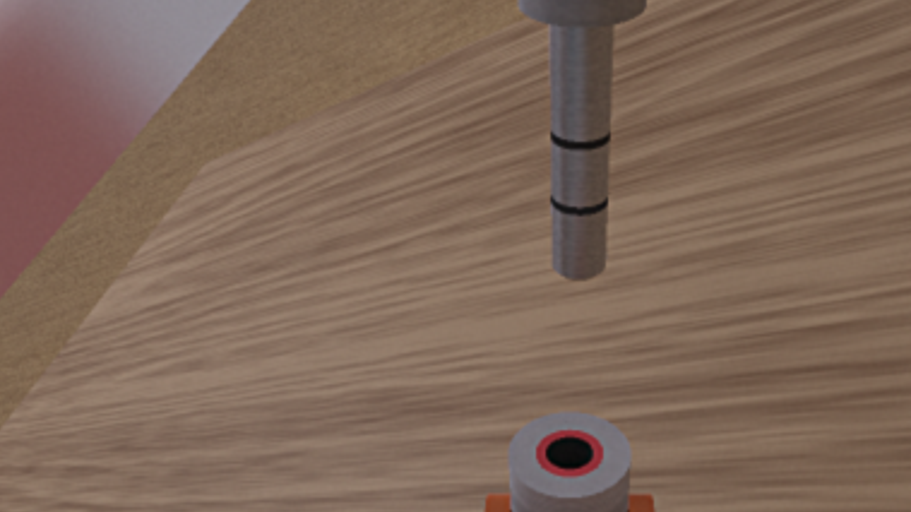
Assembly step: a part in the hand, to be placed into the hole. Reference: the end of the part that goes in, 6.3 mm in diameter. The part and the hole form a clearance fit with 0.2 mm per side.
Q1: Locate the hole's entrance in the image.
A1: [569, 453]
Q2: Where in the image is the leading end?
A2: [578, 270]
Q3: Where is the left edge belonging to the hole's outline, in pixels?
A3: [545, 452]
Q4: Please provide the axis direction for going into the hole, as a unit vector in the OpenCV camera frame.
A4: [0.00, 0.71, 0.70]
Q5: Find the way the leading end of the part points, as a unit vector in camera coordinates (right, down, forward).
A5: [0.00, 0.72, 0.69]
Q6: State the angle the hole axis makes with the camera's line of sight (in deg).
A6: 46°
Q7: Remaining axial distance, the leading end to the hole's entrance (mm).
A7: 29.2 mm
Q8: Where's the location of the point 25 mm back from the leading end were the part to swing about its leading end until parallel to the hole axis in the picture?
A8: [580, 57]
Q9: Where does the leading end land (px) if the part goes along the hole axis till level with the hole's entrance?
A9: [577, 451]
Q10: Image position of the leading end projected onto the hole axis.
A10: [569, 272]
